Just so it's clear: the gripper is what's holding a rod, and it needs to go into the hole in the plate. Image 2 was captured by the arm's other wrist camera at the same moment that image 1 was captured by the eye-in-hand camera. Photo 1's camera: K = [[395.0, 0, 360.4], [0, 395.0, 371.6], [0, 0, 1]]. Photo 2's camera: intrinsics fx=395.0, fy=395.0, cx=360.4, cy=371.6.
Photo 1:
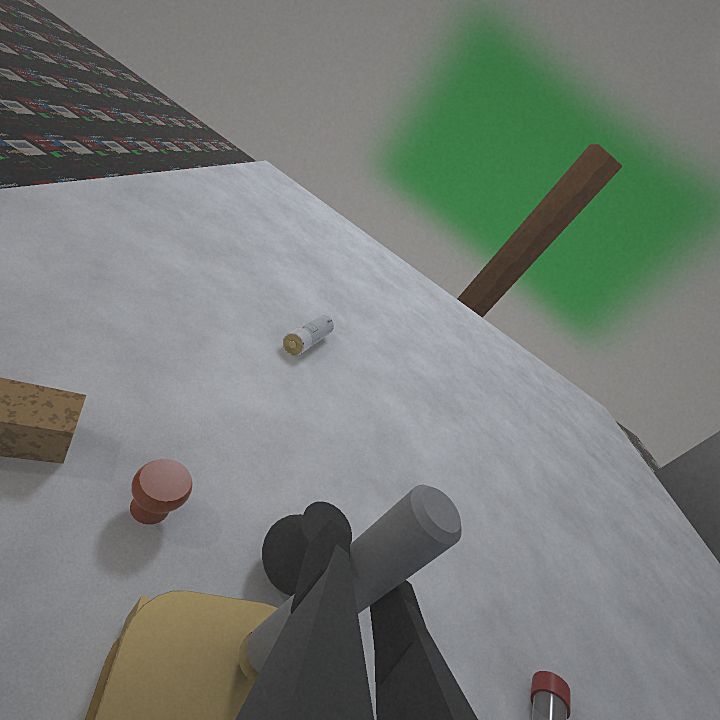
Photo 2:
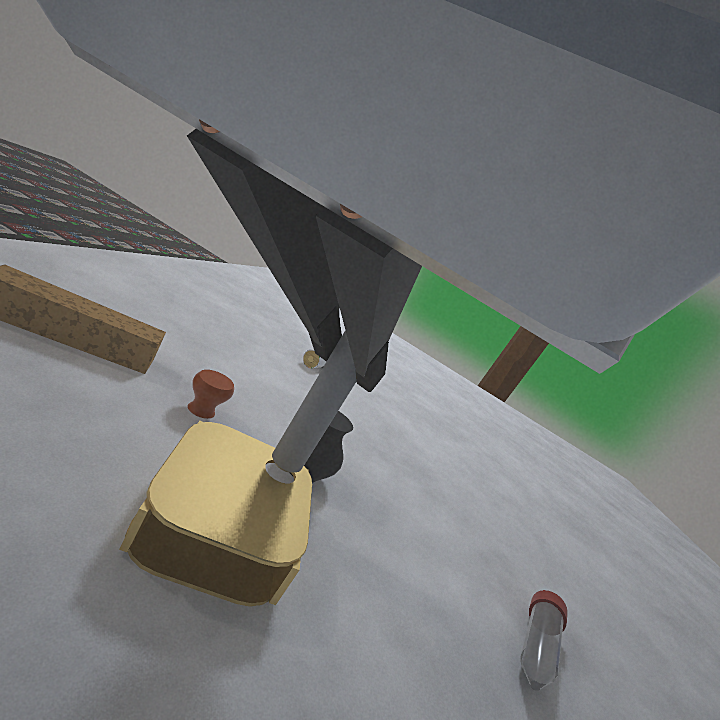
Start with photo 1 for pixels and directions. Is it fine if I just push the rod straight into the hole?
Yes. It's lined up and straight, so guide it straight in.
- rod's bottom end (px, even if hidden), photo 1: [265, 650]
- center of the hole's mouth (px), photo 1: [259, 654]
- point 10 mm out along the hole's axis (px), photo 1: [271, 645]
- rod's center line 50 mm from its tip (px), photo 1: [336, 593]
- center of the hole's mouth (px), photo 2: [280, 471]
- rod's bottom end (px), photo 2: [285, 463]
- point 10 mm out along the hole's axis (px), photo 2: [289, 456]
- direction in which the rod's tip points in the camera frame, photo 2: [-0.51, 0.82, 0.26]
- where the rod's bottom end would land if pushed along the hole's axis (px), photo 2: [280, 471]
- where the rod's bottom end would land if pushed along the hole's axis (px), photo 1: [260, 654]
